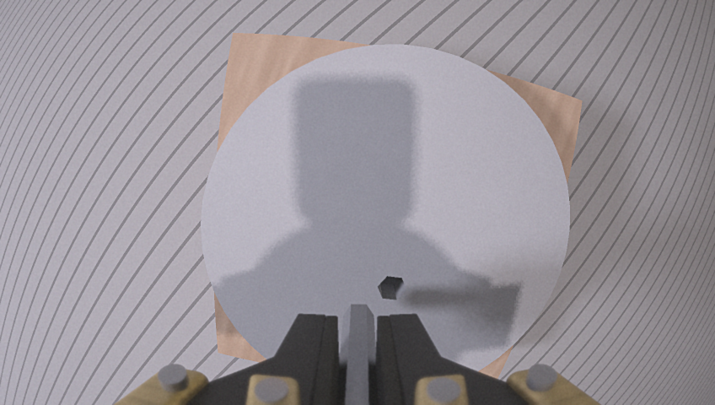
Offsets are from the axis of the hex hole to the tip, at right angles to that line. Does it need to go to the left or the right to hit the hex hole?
right

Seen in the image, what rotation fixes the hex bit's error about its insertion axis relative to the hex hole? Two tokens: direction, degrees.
clockwise 9

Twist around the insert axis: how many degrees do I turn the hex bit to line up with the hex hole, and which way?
9°, clockwise

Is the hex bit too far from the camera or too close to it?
Too far from the camera, by 1.1 mm.
